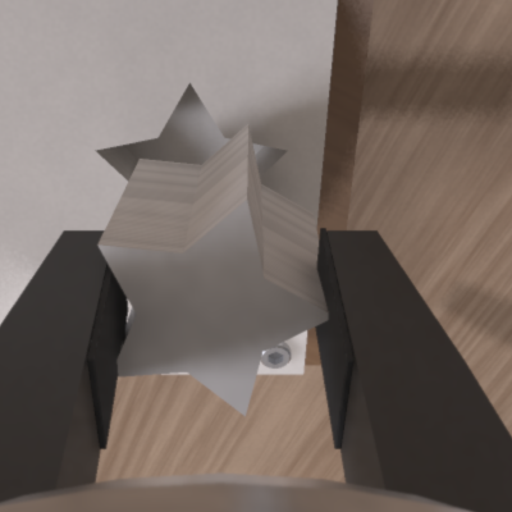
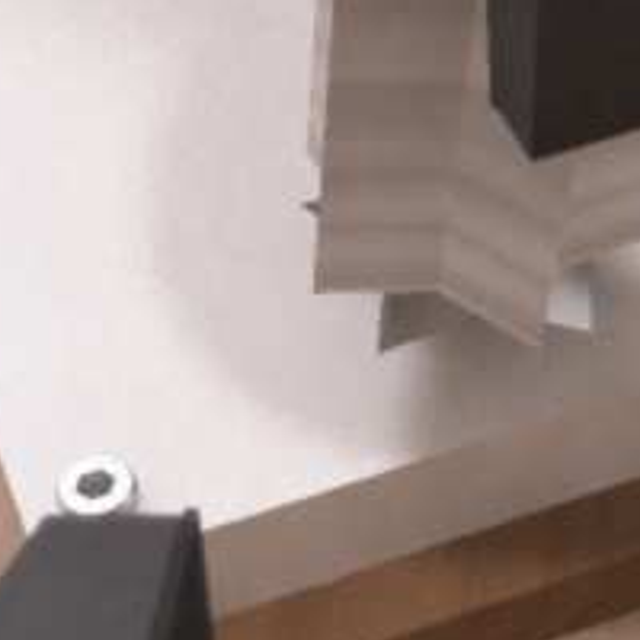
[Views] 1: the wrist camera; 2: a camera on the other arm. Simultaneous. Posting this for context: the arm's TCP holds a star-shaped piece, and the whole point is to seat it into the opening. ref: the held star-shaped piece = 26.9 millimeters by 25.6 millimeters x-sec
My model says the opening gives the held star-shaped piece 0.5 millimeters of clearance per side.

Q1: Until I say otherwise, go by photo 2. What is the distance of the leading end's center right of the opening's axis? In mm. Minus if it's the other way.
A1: -1.6
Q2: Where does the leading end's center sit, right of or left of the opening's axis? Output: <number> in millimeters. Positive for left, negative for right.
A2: 1.6
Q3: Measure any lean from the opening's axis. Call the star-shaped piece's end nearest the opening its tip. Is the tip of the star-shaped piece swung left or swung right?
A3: It's swung left.
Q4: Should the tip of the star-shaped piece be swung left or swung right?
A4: It should be swung right.
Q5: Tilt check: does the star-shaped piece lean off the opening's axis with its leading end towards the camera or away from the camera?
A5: Towards
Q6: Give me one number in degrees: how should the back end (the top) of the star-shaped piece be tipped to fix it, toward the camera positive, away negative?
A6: +6°
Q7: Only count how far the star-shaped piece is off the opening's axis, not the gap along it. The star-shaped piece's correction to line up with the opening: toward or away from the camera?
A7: Away
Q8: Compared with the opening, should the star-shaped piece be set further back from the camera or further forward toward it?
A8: Further back
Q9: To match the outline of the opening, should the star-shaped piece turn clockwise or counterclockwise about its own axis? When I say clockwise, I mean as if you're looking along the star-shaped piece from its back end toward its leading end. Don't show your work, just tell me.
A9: Counterclockwise
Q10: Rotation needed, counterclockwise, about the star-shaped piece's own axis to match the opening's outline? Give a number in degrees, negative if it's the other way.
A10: 17
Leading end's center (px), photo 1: [218, 213]
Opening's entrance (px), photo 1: [192, 178]
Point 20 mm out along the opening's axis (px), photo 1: [187, 250]
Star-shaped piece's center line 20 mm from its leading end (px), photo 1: [212, 267]
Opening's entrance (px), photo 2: [485, 232]
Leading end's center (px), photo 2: [463, 229]
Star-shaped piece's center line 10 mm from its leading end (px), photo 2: [479, 113]
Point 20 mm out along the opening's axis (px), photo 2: [475, 14]
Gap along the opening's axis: 4.9 mm
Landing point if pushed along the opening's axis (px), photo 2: [466, 277]
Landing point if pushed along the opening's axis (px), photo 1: [218, 197]
